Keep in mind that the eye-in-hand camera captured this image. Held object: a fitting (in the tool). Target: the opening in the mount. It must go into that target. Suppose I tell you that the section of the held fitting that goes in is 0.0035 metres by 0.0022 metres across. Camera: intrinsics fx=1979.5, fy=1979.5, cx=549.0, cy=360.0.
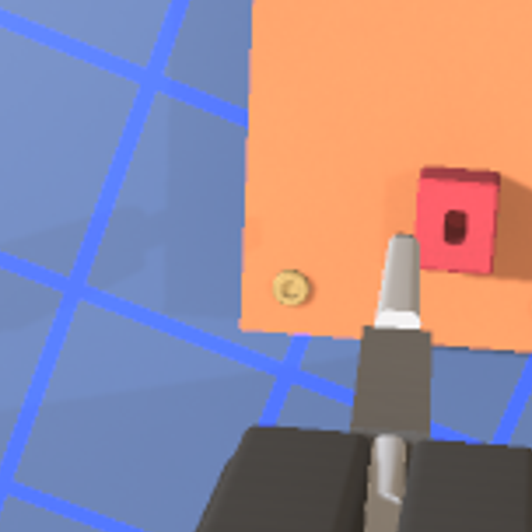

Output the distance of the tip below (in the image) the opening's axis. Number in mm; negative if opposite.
-3.3
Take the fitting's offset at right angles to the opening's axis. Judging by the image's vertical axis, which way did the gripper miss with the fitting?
Up
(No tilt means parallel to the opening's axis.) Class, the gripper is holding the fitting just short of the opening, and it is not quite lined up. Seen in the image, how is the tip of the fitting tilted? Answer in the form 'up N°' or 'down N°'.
up 2.7°
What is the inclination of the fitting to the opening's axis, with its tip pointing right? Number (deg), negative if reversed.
-2.1
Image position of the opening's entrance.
(455, 228)
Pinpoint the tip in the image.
(403, 250)
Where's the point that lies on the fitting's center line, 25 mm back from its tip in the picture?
(397, 336)
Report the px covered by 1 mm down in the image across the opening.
9.1
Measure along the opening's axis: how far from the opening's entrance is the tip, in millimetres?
Can't tell exactly from nearly end-on: roughly 19 to 41 mm. A side view would help.
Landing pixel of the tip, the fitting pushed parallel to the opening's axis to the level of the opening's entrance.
(416, 198)
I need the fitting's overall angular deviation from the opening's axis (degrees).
3.4
